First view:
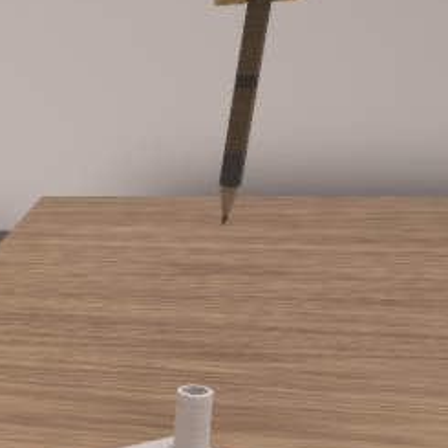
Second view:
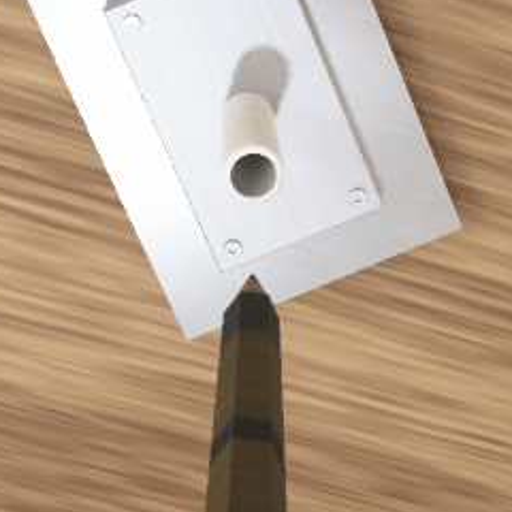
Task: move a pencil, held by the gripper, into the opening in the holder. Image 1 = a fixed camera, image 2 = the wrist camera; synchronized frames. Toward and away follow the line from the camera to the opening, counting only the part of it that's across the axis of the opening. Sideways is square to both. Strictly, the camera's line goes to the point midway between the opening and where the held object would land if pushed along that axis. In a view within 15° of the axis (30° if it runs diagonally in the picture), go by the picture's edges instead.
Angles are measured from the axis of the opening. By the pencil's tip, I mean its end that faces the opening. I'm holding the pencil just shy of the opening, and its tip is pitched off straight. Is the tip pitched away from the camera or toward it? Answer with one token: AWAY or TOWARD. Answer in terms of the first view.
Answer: AWAY

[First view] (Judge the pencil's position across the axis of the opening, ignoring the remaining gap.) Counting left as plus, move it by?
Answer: 5.8 mm

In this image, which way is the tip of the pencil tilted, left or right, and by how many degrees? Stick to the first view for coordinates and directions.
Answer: Left, 4.4 degrees

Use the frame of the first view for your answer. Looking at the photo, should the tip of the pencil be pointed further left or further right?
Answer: It should be pointed further right.

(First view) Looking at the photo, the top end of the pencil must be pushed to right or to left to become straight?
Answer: left

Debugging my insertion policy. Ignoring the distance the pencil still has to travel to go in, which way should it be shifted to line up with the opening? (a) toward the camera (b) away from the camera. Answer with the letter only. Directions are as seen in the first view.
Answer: b
